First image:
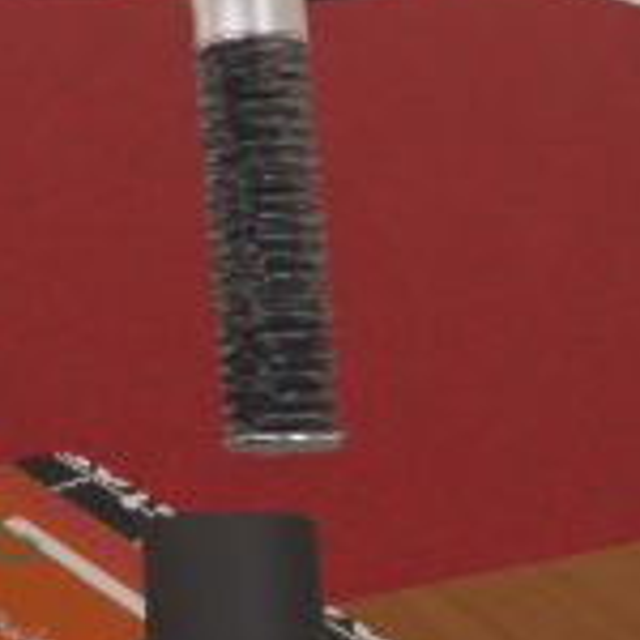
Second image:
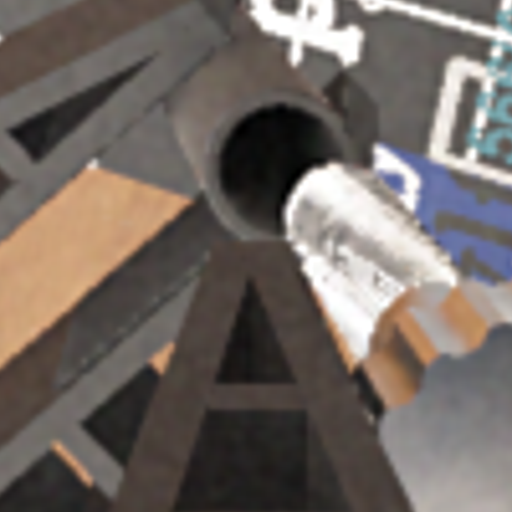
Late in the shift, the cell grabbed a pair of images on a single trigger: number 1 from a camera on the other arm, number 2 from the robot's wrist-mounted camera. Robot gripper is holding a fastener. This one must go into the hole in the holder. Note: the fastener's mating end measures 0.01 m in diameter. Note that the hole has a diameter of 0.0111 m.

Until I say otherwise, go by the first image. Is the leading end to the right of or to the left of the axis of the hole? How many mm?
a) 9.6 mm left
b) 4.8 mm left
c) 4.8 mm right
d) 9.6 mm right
c
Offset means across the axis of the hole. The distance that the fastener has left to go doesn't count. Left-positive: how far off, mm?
-4.8 mm
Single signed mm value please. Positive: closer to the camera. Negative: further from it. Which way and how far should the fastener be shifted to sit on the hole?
2.2
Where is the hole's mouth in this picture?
[227, 516]
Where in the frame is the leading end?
[284, 447]
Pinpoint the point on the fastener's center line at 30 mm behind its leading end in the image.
[254, 90]
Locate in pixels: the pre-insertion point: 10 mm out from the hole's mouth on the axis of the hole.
[218, 389]
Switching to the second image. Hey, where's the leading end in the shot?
[344, 222]
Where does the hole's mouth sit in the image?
[281, 169]
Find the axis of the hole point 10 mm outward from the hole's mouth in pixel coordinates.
[301, 199]
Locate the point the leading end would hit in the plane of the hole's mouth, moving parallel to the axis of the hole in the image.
[332, 205]
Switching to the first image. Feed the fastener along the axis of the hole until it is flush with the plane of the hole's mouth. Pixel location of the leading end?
[289, 517]
